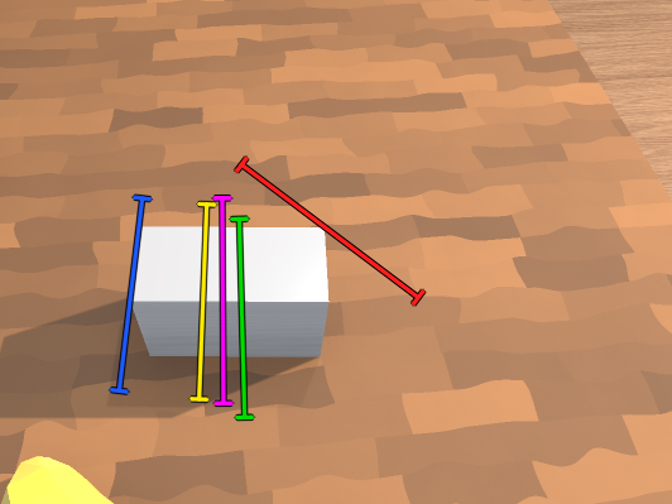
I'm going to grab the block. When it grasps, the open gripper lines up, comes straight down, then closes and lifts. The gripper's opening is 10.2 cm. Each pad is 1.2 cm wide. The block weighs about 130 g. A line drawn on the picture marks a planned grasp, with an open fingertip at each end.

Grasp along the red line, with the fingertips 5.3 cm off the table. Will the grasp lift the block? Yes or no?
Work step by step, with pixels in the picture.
Open fingertips: (241, 164) and (418, 297)
Way in: clear.
Between the pads: nothing. They close 0.4 cm short of it.
Answer: No
